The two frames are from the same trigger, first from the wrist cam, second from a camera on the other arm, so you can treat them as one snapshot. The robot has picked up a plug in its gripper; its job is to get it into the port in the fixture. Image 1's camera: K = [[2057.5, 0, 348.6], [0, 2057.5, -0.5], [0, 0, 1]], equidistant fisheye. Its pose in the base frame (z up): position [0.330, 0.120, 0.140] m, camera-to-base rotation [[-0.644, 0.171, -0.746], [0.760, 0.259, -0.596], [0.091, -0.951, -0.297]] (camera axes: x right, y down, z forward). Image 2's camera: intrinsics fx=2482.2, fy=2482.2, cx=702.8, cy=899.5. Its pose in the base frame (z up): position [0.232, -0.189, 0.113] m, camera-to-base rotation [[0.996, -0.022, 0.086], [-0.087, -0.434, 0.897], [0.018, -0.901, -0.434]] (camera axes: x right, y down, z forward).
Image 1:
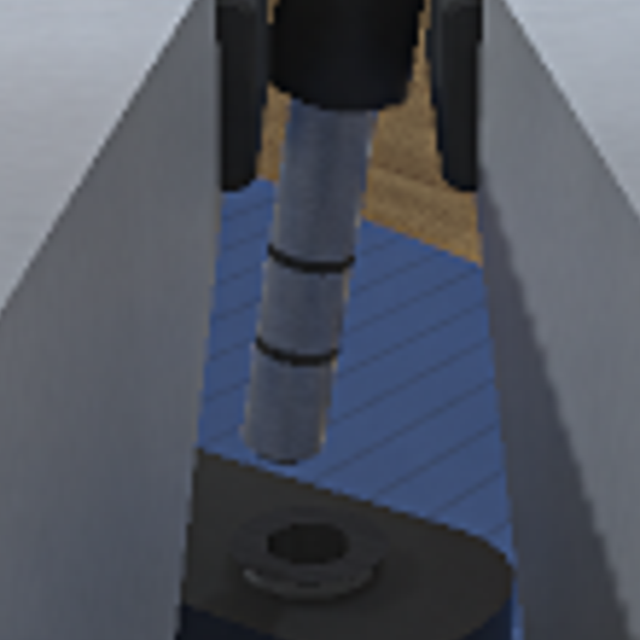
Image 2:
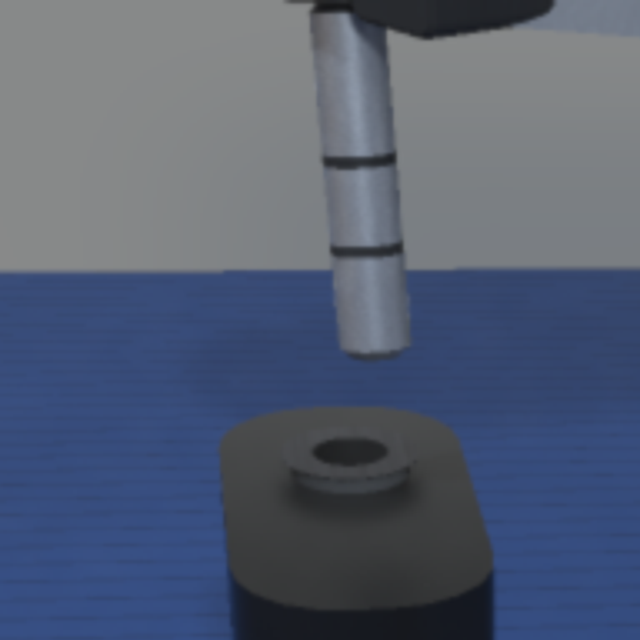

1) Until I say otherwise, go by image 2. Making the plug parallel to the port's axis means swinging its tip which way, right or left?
Left
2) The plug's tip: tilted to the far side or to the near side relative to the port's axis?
Near side
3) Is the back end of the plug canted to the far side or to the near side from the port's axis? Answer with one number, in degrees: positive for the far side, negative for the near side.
8.2
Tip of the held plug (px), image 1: (281, 450)
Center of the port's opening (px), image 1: (309, 544)
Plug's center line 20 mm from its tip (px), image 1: (317, 212)
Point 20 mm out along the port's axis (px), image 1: (307, 313)
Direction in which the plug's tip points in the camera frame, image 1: [-0.15, 0.95, 0.28]
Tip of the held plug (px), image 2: (376, 355)
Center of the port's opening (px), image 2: (349, 452)
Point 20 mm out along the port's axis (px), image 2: (341, 234)
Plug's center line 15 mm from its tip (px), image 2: (361, 182)
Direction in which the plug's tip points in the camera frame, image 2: [0.03, 0.91, 0.41]
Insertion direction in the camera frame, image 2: [-0.04, 0.85, 0.53]
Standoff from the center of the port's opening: 9 mm
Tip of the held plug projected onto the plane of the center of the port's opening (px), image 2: (379, 454)
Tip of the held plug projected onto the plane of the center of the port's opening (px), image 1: (282, 554)
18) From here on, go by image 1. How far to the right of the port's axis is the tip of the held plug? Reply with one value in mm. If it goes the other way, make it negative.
-2
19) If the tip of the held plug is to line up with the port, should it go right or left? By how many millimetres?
Right, 2 mm
